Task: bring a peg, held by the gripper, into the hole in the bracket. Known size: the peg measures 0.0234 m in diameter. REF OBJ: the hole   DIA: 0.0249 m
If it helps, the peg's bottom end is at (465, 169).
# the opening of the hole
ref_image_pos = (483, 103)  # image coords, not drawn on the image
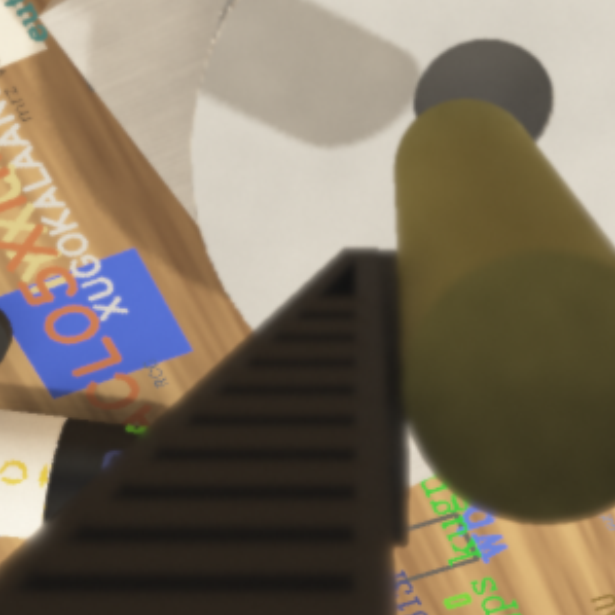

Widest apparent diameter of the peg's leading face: 143 px
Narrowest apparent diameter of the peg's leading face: 140 px
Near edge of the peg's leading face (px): (449, 100)
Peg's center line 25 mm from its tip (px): (478, 205)
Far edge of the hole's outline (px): (496, 164)
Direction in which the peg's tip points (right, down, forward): [0.02, -0.08, 1.00]
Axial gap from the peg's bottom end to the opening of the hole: 17.1 mm
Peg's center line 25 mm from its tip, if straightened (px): (481, 254)
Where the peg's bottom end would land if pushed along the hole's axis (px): (456, 123)

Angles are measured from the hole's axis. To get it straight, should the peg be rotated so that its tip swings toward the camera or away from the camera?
Toward the camera

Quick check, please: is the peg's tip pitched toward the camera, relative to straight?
No

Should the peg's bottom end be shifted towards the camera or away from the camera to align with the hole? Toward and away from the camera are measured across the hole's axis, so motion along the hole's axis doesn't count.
Towards
